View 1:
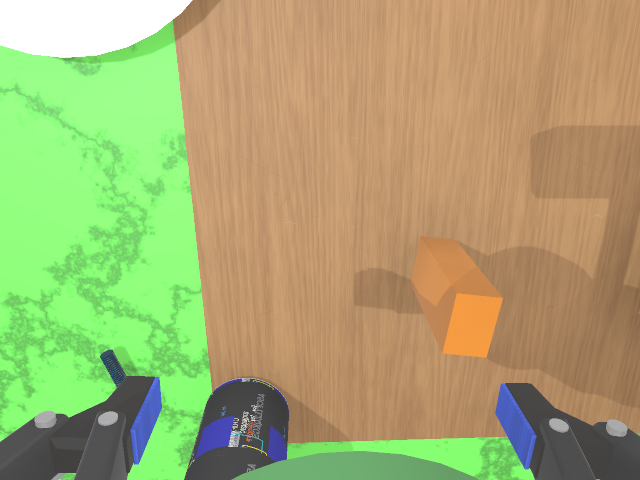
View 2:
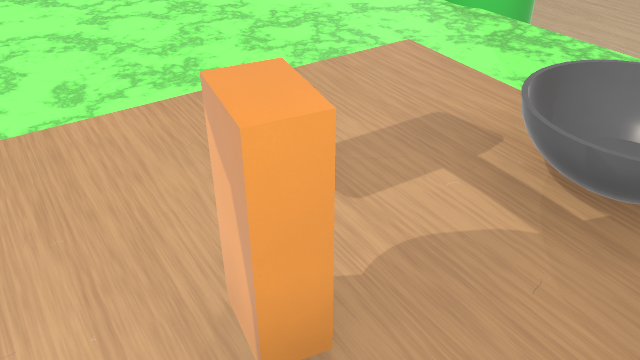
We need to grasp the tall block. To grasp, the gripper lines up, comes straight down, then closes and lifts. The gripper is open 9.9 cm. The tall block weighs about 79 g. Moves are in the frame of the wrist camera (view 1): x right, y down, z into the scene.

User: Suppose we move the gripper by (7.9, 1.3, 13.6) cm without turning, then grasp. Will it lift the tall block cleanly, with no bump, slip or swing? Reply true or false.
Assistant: true
